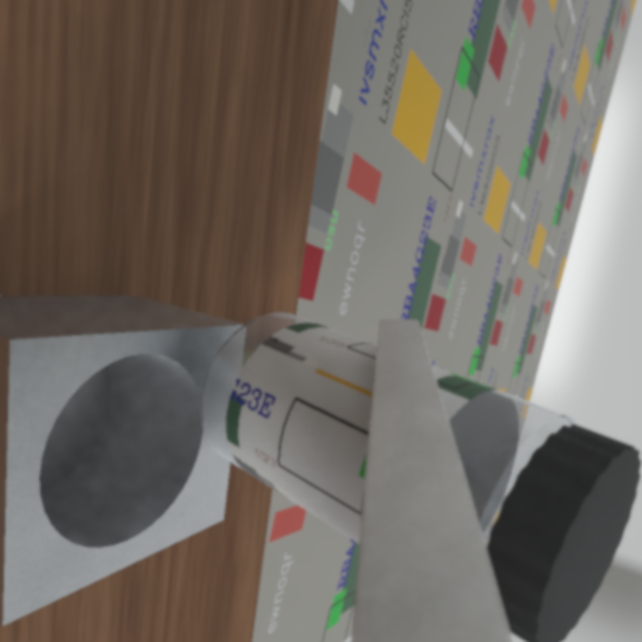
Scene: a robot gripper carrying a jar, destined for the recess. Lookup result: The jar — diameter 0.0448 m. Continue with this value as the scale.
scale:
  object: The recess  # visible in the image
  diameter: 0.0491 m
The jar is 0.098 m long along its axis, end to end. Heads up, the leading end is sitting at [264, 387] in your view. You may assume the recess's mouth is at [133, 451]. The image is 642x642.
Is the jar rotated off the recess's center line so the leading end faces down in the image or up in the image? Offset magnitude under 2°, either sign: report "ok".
Up
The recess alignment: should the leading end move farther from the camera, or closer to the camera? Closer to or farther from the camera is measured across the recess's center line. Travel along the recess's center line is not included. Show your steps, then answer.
Leading end at [264, 387], recess at [133, 451]
Gap along the axis ≈ 10.7 mm
Pushed straight in, it lands at [234, 378]
Its miss has a component of 67.4 px farther from the camera
Scale that way ≈ 2.47 px/mm
Offset = 67.4 / 2.47 = 27.3 mm
Answer: Closer
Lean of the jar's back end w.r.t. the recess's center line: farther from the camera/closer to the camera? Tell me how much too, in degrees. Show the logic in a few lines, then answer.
If it were straight, the jar would be seen about 56° from end-on
It's seen about 45° from end-on
Its back end leans 56 - 45 = 11° closer to the camera, so its leading end points farther from the camera
Answer: 11° closer
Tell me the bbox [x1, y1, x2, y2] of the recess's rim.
[40, 353, 203, 547]
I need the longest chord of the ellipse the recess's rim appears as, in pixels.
208
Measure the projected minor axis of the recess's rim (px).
144
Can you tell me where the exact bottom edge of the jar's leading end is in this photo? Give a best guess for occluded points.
[232, 452]
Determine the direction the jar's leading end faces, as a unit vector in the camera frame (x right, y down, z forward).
[-0.75, -0.32, 0.58]
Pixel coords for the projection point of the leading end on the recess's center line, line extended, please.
[165, 464]
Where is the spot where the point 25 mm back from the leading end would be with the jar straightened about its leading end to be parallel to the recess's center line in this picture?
[339, 411]
